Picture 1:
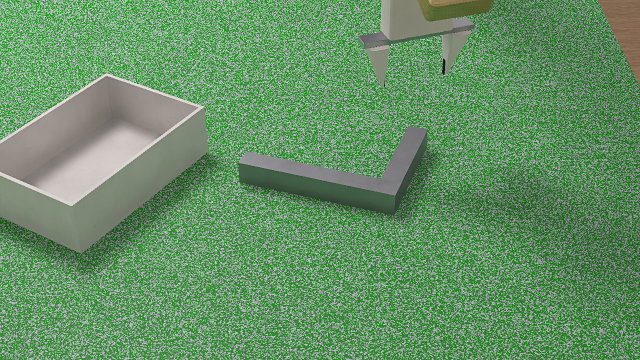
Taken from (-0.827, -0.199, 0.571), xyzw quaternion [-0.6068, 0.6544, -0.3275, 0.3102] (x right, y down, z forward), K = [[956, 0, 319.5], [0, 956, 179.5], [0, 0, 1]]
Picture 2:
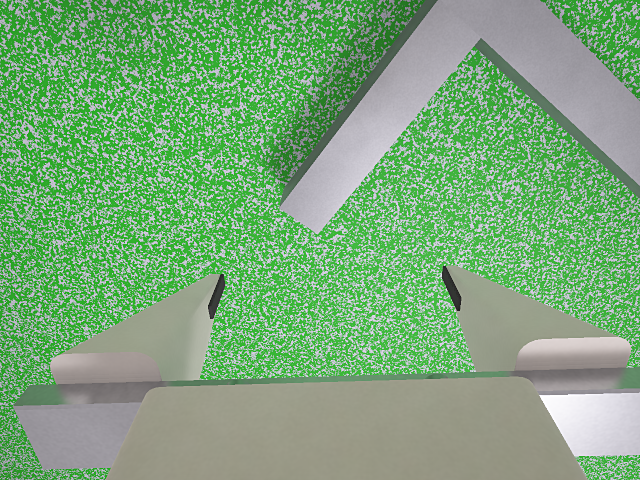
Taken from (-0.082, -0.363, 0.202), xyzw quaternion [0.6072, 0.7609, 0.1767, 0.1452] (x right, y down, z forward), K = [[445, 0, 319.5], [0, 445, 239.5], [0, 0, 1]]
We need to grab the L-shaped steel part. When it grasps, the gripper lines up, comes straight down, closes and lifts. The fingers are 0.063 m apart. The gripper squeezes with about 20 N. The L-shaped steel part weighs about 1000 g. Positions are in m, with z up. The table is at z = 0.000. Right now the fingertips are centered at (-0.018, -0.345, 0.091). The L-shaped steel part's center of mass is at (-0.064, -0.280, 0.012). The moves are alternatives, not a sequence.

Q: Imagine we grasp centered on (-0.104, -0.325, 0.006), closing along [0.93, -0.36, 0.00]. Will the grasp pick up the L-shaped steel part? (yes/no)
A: no

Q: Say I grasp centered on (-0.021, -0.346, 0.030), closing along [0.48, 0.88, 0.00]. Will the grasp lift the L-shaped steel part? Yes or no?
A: No
